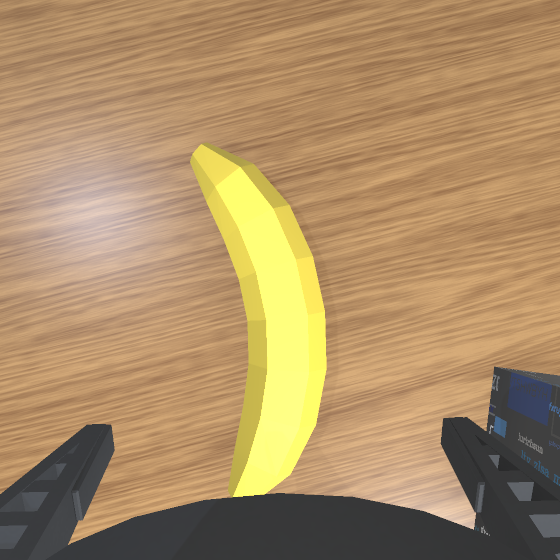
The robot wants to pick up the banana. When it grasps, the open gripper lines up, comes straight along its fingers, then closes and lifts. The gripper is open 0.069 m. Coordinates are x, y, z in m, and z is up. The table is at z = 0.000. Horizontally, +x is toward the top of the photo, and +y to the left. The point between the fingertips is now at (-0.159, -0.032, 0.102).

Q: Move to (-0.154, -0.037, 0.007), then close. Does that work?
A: Yes.
